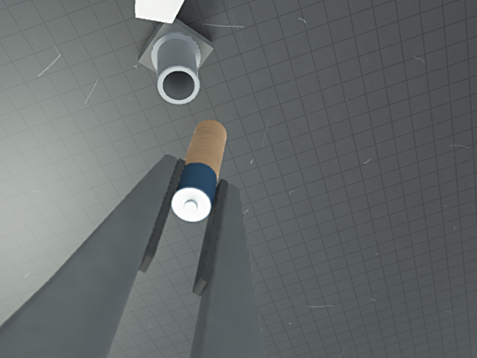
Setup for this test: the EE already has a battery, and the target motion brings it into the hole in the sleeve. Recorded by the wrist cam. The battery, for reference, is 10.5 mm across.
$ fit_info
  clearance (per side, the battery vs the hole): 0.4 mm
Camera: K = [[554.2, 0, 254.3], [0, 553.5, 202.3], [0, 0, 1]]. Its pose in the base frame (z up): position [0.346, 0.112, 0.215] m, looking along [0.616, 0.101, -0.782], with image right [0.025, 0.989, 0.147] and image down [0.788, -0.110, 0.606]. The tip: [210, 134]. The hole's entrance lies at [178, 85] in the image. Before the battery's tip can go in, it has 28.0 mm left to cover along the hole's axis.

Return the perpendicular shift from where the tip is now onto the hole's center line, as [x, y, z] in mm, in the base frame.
[-4.3, -8.5, 0.0]

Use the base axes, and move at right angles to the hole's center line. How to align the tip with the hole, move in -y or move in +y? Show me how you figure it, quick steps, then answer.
Move right ≈ -8.4 mm, along [-0.02, 1.00, 0.00]
Move away from the camera ≈ -4.5 mm, along [1.00, 0.02, 0.00]
y: -8.4 × 1.0 + -4.5 × 0.02 = -8.5 mm
Final answer: -y

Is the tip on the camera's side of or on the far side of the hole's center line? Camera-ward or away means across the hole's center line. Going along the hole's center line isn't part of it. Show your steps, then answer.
Tip at [210, 134], hole at [178, 85]
Gap along the axis ≈ 28.0 mm
Pushed straight in, it lands at [203, 94]
Its miss has a component of 11.6 px away from the camera
Scale that way ≈ 2.57 px/mm
Offset = 11.6 / 2.57 = 4.5 mm
Final answer: Far side

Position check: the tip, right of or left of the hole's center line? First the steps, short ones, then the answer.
Tip at [210, 134], hole at [178, 85]
Gap along the axis ≈ 28.0 mm
Pushed straight in, it lands at [203, 94]
Its miss has a component of 23.7 px right
Scale that way ≈ 2.82 px/mm
Offset = 23.7 / 2.82 = 8.4 mm
Final answer: Right

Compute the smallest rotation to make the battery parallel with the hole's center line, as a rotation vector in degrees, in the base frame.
[-11, 7, 0]

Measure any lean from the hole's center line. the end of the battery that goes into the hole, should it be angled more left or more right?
left

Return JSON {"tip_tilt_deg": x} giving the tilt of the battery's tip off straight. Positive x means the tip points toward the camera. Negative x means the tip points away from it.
{"tip_tilt_deg": -8}
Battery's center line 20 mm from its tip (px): [202, 162]
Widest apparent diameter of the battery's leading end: 32 px
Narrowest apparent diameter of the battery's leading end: 28 px
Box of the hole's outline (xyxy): [162, 70, 194, 100]
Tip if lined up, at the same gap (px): [182, 125]
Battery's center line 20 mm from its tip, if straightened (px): [216, 169]
